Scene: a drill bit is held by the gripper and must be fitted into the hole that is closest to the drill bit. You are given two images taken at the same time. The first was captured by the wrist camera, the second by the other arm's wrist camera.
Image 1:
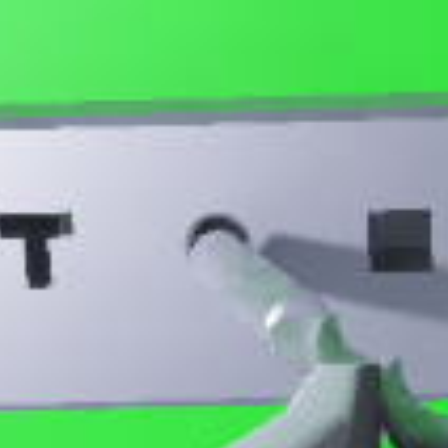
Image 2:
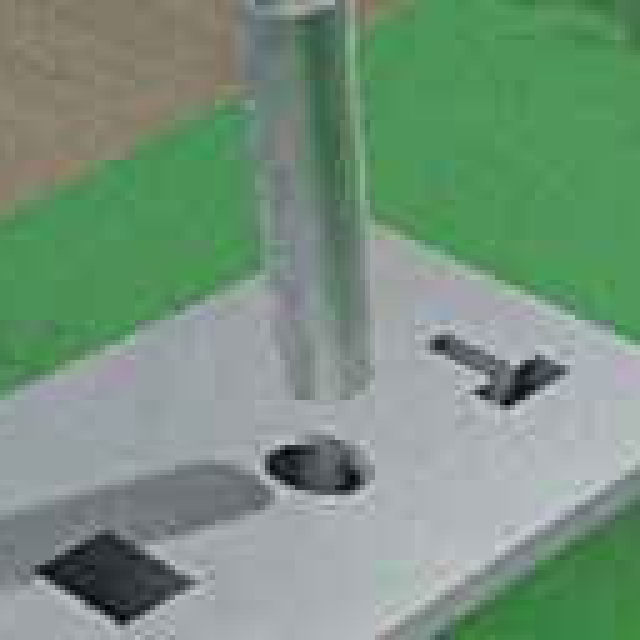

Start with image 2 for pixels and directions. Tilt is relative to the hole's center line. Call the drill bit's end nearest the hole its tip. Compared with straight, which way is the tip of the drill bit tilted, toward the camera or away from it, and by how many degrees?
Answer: Away from the camera, 17°

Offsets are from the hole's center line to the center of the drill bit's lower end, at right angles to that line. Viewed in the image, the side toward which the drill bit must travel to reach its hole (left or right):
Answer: Right

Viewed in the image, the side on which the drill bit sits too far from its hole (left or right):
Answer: Left

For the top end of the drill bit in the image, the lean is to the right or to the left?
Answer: left

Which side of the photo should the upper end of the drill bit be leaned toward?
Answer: The right.
